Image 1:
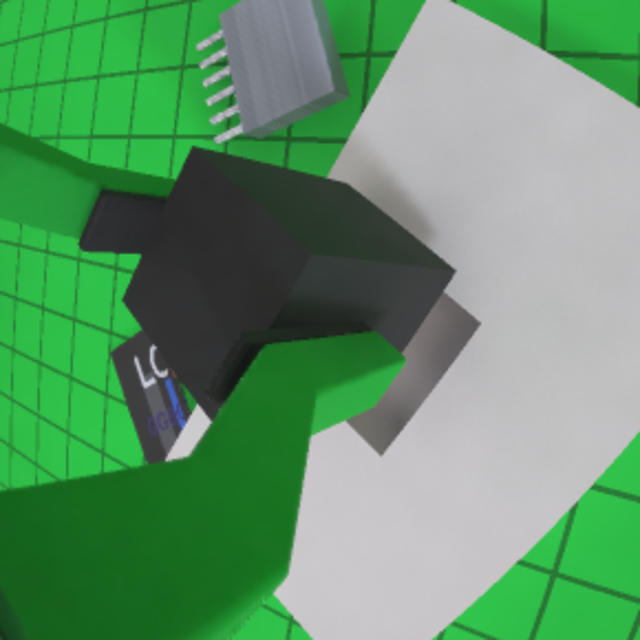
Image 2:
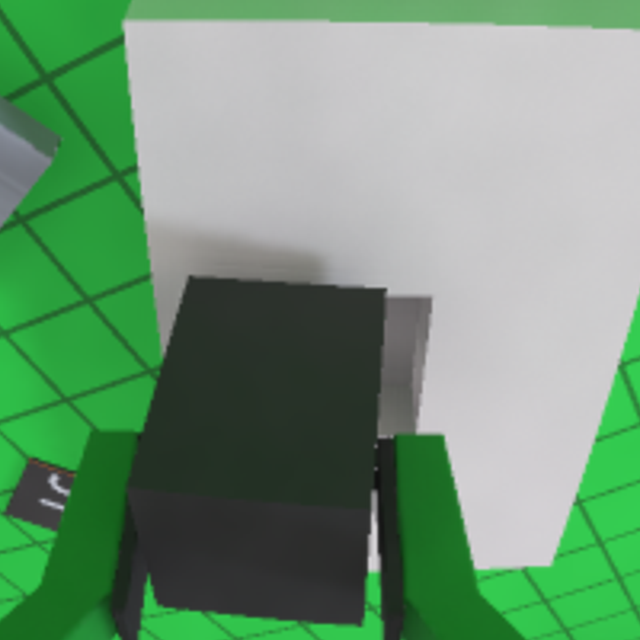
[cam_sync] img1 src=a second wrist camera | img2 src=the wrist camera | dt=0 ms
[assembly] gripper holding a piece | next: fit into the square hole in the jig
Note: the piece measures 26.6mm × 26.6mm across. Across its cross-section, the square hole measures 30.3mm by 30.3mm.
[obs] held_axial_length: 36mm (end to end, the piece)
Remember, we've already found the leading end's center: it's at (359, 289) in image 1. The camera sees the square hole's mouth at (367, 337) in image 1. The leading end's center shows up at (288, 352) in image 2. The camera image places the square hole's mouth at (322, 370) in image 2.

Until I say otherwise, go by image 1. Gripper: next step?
Swing the piece's rear end 4° toward the bottom of the picture and 4° toward the viewer, pivoting on its leading end. Move the piece 8.4 mm toward the bottom of the picture. Then push it straight in.
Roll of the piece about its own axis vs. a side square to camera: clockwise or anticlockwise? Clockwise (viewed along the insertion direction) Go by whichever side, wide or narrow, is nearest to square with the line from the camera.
clockwise
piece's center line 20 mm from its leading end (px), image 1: (281, 285)
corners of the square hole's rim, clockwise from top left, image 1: (351, 216), (481, 323), (381, 456), (273, 347)
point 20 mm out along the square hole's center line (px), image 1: (301, 348)
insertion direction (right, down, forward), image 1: [0.66, -0.02, 0.75]
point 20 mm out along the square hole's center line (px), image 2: (323, 477)
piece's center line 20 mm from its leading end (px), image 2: (270, 462)
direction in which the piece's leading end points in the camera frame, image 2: [0.09, -0.56, 0.82]
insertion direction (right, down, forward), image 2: [0.00, -0.56, 0.83]
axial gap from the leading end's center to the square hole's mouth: 3.0 mm
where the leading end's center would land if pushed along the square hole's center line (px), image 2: (289, 337)
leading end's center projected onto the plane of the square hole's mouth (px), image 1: (368, 288)
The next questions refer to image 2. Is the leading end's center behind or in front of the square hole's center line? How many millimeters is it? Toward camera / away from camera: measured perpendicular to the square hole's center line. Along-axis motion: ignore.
6.8 mm in front
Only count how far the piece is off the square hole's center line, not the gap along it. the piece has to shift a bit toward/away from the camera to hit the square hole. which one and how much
away, 6.8 mm
